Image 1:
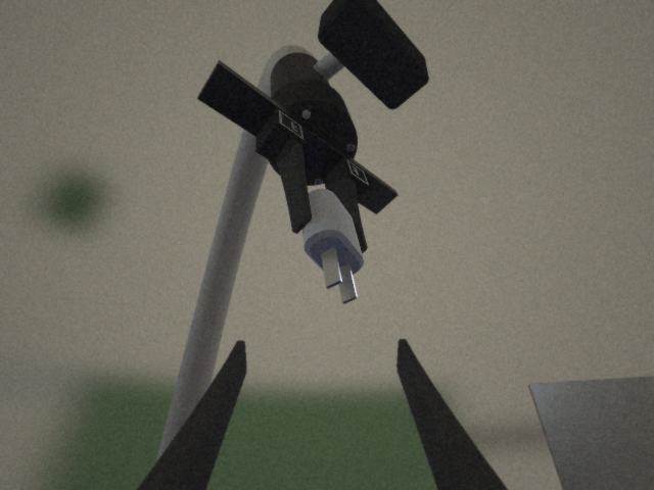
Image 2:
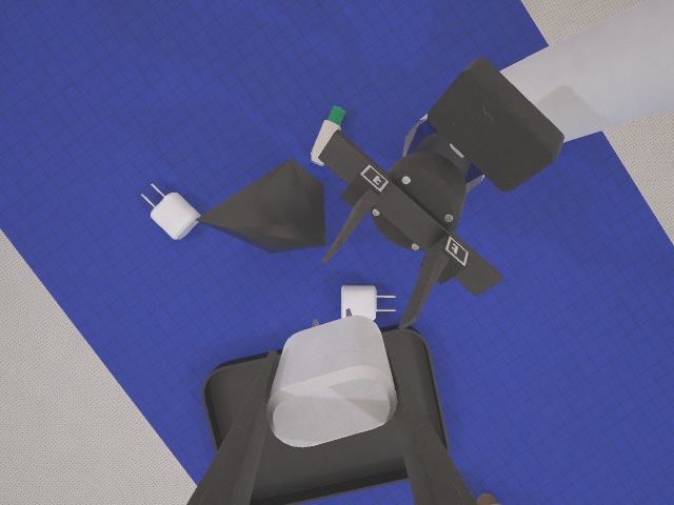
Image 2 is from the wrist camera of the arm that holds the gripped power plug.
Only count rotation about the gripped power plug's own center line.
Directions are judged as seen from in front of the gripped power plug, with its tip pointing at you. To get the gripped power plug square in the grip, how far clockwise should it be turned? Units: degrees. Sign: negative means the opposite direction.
-19
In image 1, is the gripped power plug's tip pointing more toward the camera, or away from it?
Toward
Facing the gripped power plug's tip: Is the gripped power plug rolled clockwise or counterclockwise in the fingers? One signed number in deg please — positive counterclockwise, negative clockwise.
-19
